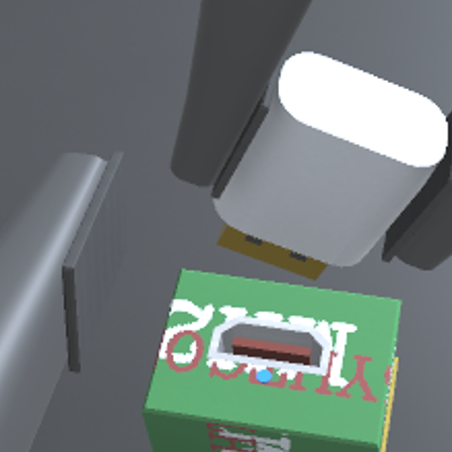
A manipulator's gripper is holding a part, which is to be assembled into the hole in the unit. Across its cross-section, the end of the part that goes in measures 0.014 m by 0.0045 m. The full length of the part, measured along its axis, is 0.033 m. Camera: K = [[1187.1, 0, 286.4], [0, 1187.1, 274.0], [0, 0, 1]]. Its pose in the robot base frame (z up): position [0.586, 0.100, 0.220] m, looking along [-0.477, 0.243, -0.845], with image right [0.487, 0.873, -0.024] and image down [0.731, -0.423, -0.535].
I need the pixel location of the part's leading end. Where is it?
[269, 249]
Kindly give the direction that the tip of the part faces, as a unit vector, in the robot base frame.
[-0.23, -0.28, -0.93]
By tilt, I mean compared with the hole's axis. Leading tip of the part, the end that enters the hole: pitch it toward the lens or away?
Toward the lens
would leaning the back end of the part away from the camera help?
yes
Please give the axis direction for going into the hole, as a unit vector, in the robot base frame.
[0.00, 0.00, -1.00]
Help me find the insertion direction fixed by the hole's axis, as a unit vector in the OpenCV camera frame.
[0.02, 0.53, 0.84]
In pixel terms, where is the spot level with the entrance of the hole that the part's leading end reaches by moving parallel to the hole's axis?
[273, 316]
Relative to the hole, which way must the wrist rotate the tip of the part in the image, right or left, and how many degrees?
Right, 20.4 degrees
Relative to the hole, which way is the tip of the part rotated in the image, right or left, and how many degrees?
Left, 20.4 degrees
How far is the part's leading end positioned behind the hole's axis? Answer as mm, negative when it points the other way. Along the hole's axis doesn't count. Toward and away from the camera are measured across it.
4.4
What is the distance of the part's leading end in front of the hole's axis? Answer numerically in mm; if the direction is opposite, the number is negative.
-4.4
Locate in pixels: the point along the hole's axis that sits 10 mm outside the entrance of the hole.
[268, 307]
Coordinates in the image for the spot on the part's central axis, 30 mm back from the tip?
[355, 123]
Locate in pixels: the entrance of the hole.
[271, 343]
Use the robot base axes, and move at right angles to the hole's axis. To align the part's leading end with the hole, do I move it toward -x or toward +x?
+x
